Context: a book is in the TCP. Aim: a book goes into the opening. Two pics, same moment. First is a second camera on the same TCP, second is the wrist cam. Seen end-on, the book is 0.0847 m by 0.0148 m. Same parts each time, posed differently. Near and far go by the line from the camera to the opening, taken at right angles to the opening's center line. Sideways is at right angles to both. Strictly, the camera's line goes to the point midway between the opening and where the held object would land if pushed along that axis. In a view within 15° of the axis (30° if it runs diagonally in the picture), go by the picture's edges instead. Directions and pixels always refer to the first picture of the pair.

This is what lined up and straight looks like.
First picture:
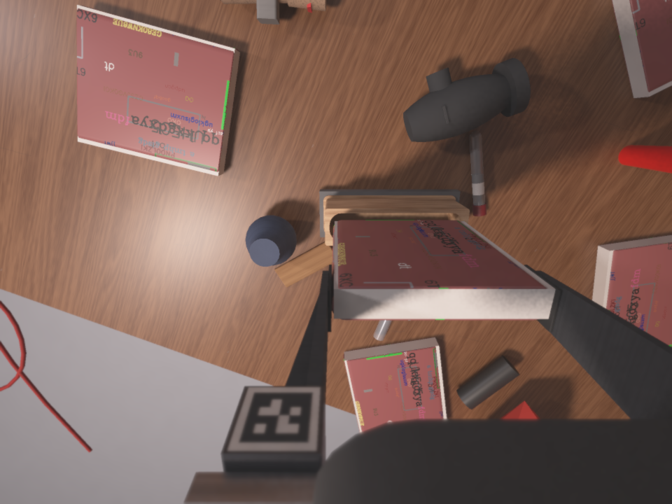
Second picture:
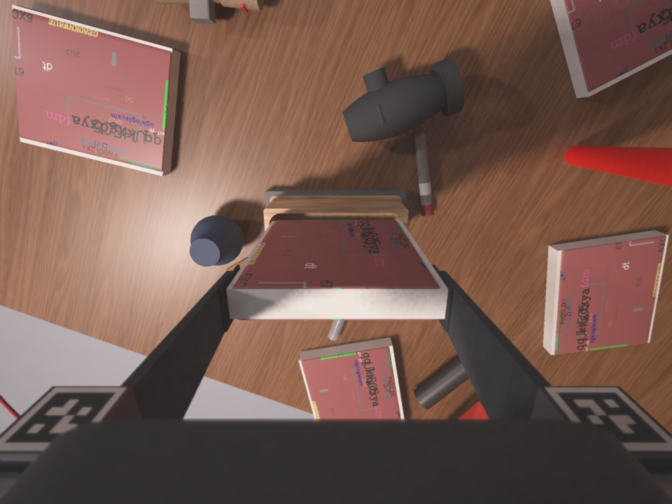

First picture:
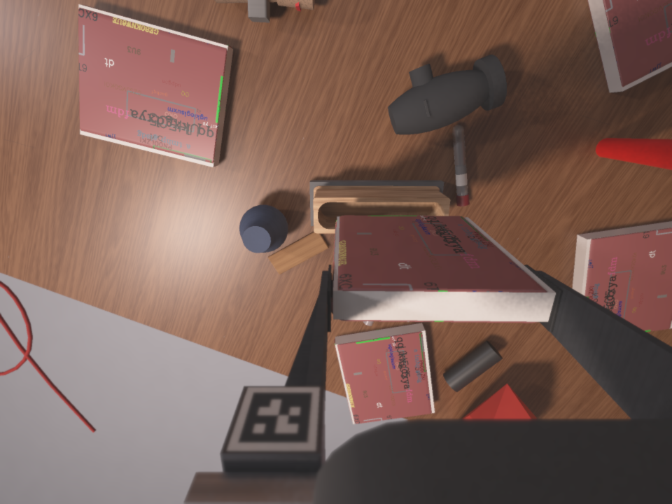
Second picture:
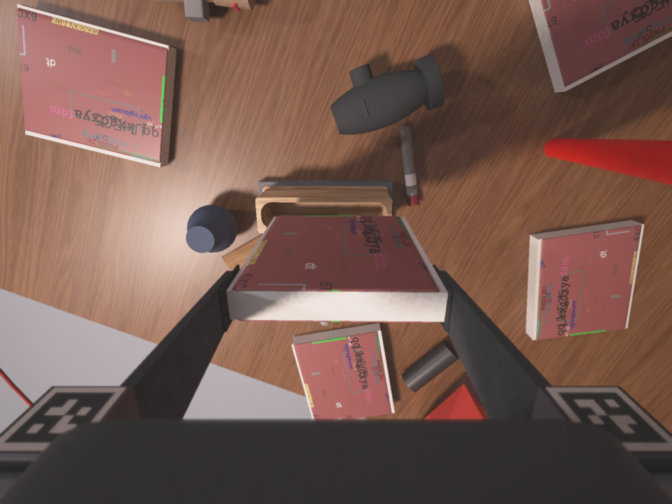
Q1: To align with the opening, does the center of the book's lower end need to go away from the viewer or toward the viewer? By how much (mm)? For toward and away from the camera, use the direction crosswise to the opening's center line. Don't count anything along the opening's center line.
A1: Toward, 5.6 mm

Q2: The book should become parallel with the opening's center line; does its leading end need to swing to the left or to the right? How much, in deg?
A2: Left, 1 deg

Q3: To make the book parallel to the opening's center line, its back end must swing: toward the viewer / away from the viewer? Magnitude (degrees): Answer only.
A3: Toward, 1 deg

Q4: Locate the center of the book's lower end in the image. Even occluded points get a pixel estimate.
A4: (400, 226)

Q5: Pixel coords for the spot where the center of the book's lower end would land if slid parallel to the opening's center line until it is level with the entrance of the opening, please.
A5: (395, 217)

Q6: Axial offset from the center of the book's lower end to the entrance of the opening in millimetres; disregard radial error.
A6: Can't tell exactly at this size: probably 1 to 27 mm. A closer look would settle it.

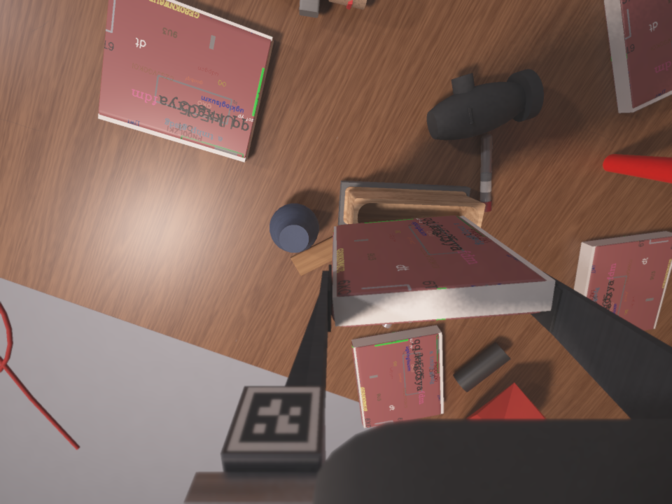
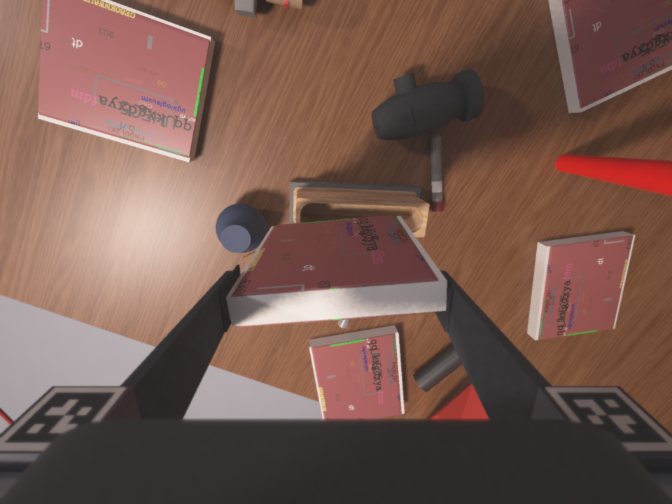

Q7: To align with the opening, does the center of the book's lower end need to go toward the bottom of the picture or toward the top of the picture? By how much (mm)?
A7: Up, 1.7 mm

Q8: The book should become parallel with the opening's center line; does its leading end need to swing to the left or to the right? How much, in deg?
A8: Left, 6 deg

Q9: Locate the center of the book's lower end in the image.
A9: (397, 230)

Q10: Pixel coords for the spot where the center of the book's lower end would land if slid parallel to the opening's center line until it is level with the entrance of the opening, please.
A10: (389, 221)

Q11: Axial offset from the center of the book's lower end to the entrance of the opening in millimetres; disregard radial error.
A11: 23.2 mm

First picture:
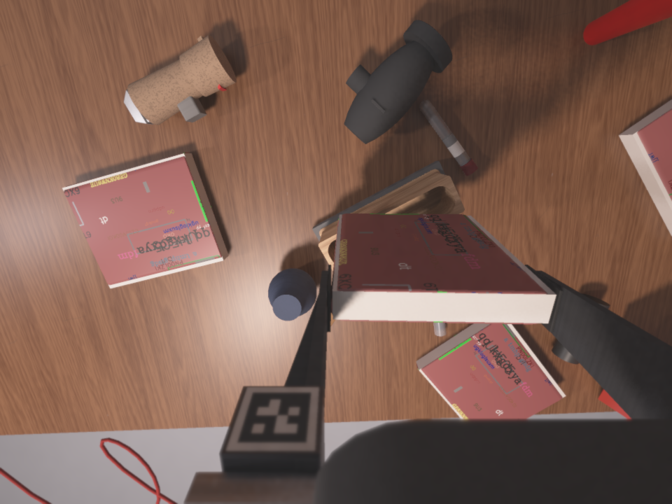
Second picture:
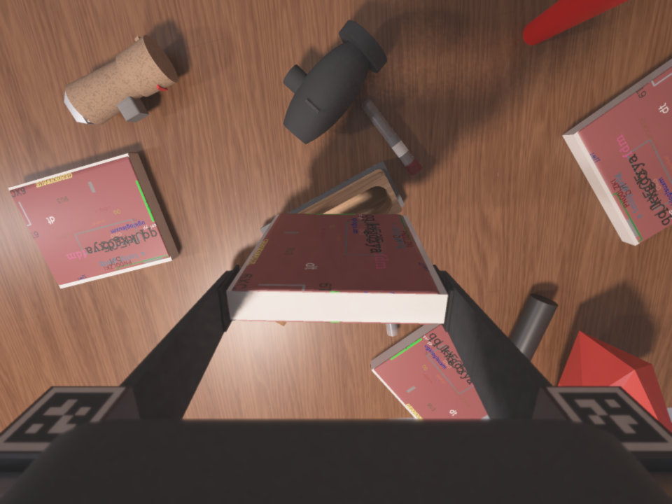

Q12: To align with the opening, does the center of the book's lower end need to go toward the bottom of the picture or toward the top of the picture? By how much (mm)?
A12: Down, 3.0 mm

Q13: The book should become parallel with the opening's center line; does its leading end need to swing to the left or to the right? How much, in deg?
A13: 0 deg

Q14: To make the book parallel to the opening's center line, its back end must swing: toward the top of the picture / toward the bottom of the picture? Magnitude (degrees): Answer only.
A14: Up, 6 deg

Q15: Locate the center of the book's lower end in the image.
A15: (403, 224)

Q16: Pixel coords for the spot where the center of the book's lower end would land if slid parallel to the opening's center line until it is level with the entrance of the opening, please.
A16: (402, 223)

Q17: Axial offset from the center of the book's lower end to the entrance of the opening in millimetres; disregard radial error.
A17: Can't tell exactly at this size: probably 0 to 7 mm. A closer look would settle it.

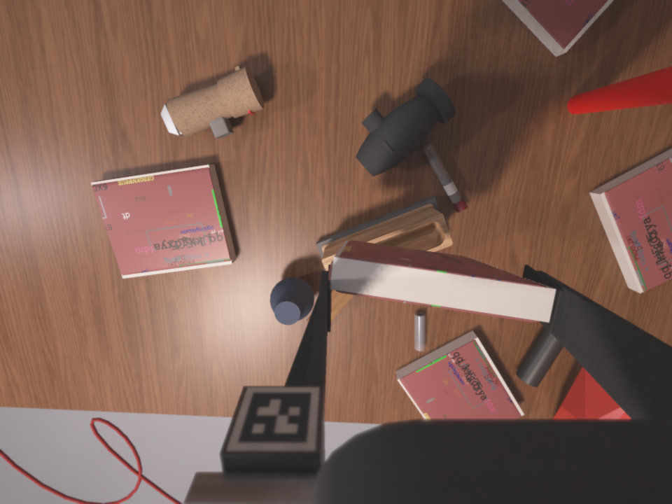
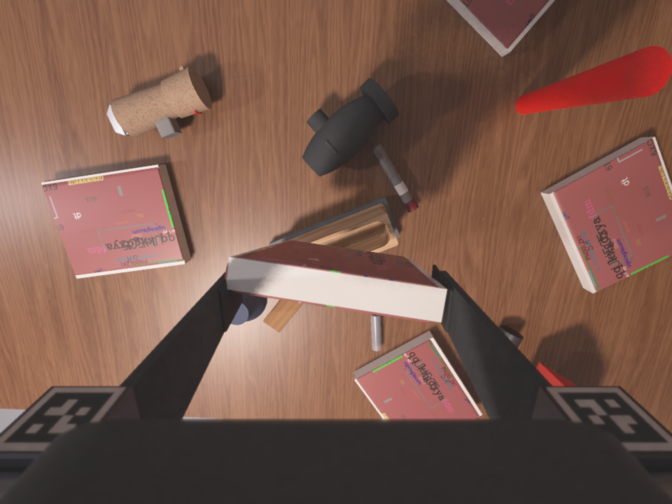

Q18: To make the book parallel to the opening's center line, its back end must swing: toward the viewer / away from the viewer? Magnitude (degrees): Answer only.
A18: Away, 11 deg

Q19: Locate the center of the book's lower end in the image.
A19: (406, 259)

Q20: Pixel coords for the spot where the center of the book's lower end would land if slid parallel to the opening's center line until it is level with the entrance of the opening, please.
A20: (399, 247)

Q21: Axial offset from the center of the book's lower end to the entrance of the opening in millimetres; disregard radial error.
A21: 30.0 mm

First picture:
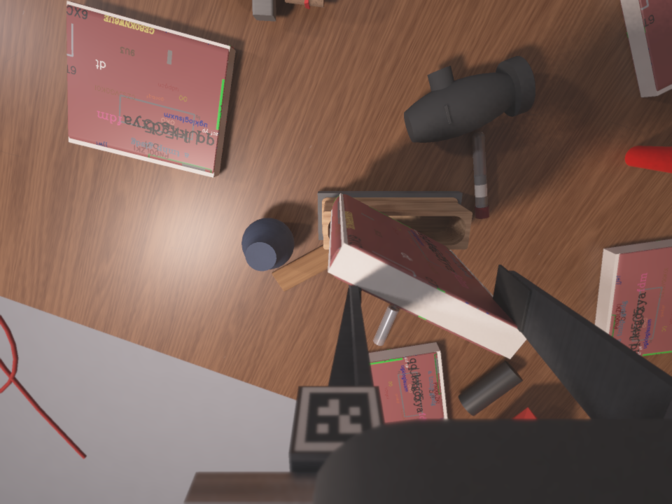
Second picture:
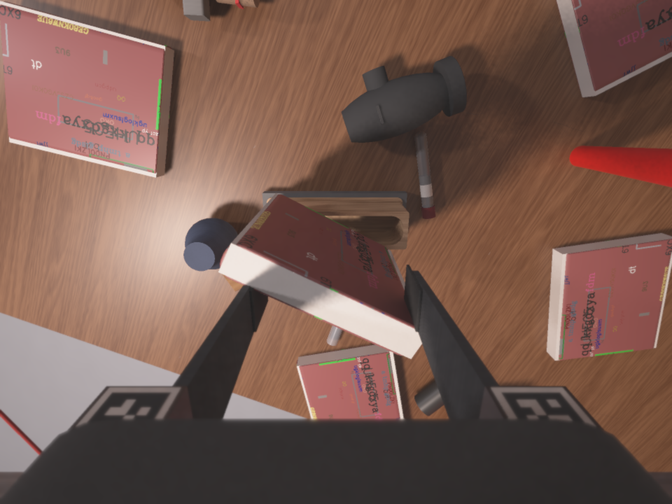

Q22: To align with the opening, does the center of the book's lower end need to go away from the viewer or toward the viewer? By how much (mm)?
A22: Away, 1.6 mm

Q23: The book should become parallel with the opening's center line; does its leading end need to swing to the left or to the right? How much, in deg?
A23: 0 deg

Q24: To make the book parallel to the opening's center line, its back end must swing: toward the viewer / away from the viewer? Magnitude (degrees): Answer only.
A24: 0 deg

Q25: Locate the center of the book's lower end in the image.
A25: (392, 230)

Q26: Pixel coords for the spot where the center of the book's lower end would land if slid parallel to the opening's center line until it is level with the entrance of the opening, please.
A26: (392, 230)

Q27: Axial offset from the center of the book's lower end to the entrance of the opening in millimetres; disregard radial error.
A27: 0.2 mm
